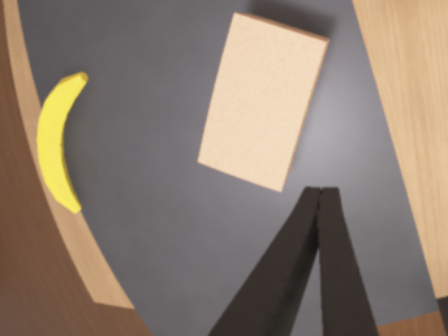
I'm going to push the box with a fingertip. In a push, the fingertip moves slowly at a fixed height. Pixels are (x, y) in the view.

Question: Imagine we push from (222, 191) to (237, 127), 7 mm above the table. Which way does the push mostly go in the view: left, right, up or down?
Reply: up

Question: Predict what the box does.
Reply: It slides, and turns clockwise by about 5° (seen from above).
